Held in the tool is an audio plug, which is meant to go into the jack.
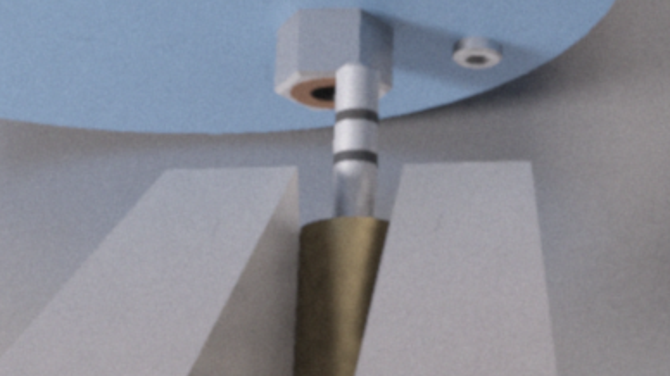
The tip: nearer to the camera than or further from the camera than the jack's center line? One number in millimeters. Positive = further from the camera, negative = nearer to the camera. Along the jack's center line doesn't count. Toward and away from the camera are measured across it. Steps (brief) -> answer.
Tip at [358, 67], jack at [333, 93]
Gap along the axis ≈ 0.2 mm
Pushed straight in, it lands at [358, 66]
Its miss has a component of 28.3 px nearer to the camera
Scale that way ≈ 4.37 px/mm
Offset = 28.3 / 4.37 = 6.5 mm
=> -6.5
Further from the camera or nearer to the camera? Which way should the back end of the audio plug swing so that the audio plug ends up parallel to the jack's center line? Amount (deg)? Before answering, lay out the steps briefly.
Tip at [358, 67]
20 mm back along its center line: [351, 306]
If it were straight, that would be at [352, 305]
The difference has a component of 0.3 px further from the camera
At about 2.88 px/mm, that's 0.3 / 2.88 = 0.1 mm
Its back end leans asin(0.1 / 20) = 0° that way
=> 0°
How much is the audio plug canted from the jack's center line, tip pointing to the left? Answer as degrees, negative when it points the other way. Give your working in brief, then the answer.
Tip at [358, 67]
20 mm back along its center line: [351, 306]
If it were straight, that would be at [352, 305]
The difference has a component of 1.5 px to the left
At about 13.12 px/mm, that's 1.5 / 13.12 = 0.1 mm
Its back end leans asin(0.1 / 20) = 0° that way
=> 0
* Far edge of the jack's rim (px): [333, 102]
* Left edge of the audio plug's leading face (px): [343, 67]
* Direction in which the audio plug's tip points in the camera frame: [-0.04, -0.93, 0.37]
